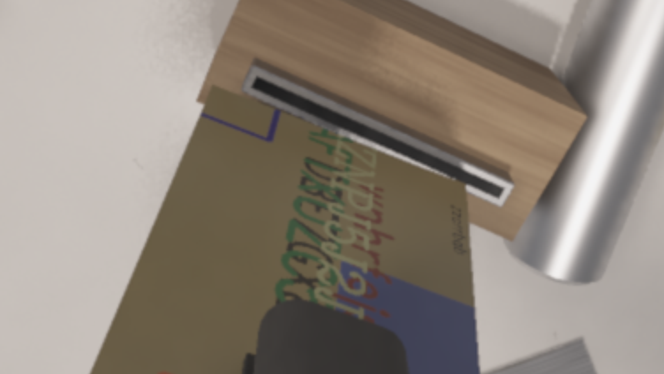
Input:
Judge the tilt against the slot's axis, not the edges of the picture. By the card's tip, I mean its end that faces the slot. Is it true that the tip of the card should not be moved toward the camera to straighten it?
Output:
Yes
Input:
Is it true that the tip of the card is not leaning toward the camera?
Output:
No
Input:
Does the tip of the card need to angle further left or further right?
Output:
Further left
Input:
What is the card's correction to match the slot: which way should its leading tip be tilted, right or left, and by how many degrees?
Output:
Left, 6 degrees
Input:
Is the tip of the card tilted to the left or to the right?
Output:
The tip is tilted to the right.
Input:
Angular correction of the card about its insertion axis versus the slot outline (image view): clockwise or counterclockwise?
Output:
clockwise
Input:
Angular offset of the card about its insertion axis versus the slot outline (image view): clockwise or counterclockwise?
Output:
counterclockwise
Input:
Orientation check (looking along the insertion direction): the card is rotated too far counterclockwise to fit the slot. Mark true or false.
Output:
True
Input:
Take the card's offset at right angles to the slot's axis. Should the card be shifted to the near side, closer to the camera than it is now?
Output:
No
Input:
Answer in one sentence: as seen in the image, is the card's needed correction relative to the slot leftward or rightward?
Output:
Its needed correction is rightward.
